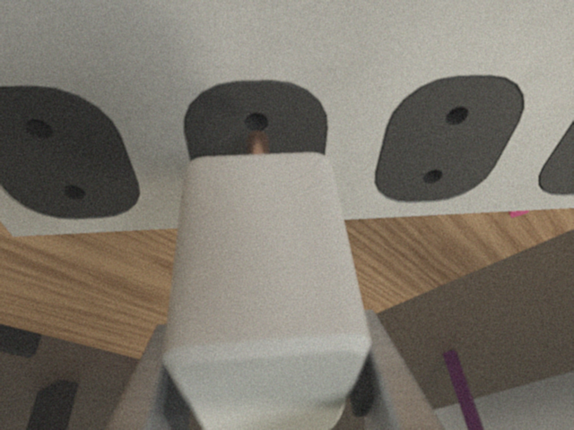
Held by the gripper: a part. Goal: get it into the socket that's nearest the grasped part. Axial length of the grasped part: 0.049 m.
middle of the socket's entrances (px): x=258, y=155
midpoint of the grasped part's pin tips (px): x=259, y=170
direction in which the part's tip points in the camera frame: [-0.09, -0.76, 0.65]
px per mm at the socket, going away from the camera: 3.2
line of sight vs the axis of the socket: 42°
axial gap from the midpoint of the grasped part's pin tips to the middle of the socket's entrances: 5.2 mm
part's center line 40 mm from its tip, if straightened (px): x=267, y=343
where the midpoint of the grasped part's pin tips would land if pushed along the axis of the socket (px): x=258, y=155
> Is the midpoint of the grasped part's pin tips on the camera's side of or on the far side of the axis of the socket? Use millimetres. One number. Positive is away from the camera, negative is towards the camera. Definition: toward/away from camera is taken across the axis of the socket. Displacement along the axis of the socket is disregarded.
-0.1
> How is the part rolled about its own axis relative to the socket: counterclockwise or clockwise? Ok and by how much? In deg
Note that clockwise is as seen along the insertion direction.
0°
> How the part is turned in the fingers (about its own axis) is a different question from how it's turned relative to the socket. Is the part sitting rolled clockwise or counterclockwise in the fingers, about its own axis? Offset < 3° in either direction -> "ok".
ok
